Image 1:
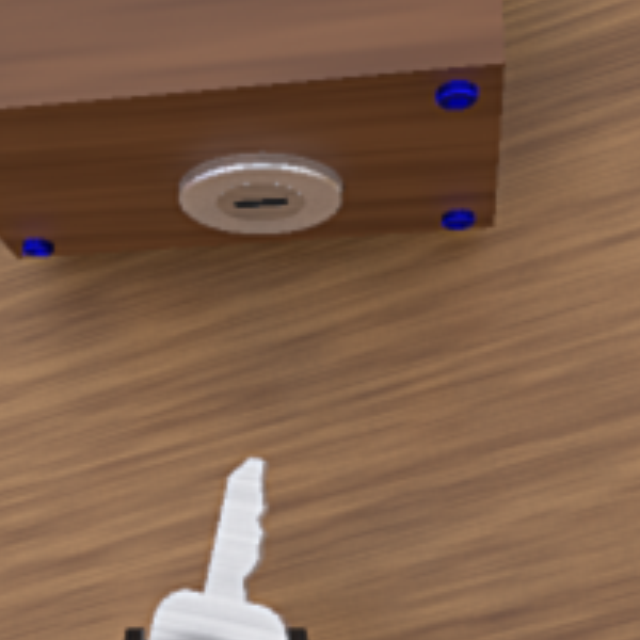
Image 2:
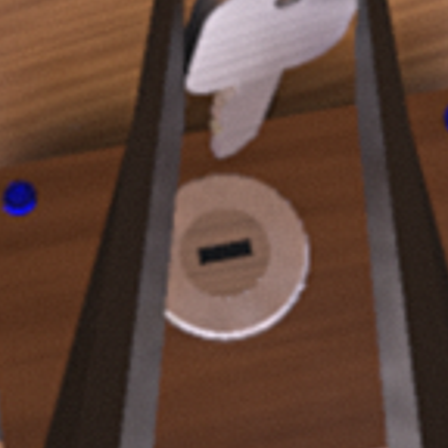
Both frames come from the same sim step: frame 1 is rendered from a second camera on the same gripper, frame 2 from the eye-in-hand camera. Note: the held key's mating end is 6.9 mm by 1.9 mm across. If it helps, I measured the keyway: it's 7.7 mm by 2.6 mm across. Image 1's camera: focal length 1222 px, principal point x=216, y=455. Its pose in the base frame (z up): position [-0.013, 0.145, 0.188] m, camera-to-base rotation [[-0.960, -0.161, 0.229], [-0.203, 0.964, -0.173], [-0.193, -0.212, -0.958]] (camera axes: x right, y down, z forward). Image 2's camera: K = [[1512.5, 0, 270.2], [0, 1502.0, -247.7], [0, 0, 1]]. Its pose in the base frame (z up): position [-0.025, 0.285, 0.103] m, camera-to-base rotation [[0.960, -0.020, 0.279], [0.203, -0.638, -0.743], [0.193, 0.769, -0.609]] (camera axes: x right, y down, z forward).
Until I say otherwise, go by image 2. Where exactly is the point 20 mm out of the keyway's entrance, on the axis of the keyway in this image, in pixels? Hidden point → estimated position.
x=222, y=197
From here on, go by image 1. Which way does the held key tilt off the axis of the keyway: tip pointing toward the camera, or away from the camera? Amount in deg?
toward, 5°
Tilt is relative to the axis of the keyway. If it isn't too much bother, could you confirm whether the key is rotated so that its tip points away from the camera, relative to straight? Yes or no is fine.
No
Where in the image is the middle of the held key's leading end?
x=259, y=460
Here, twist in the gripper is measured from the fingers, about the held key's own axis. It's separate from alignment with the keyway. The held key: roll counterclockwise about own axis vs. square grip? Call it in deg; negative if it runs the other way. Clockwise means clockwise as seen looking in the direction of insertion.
26
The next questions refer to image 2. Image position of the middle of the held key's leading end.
x=222, y=149
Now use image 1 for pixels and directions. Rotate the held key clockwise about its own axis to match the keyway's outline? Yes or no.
yes
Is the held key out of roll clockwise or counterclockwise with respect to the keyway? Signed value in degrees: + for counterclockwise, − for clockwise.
15
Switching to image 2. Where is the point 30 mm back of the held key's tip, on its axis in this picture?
x=274, y=13
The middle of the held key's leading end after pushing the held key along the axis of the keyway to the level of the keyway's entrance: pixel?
x=226, y=261
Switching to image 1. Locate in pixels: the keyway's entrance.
x=261, y=202
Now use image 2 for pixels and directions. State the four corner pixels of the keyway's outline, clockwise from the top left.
x=196, y=248, x=250, y=238, x=253, y=256, x=199, y=266
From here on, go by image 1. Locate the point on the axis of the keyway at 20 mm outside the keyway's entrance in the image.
x=260, y=335
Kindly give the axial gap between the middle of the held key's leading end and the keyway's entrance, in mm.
38 mm
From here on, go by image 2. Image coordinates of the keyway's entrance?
x=224, y=252
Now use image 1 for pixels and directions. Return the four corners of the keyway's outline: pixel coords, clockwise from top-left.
x=233, y=201, x=286, y=197, x=288, y=204, x=236, y=208
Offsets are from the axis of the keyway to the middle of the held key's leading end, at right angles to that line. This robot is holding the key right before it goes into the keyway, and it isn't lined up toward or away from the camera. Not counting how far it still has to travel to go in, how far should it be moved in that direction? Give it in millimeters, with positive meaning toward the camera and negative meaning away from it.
-1 mm
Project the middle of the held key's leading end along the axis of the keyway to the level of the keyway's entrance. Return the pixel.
x=260, y=199
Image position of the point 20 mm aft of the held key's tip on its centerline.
x=228, y=604
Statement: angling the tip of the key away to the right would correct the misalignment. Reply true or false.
false
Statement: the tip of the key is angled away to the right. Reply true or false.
true
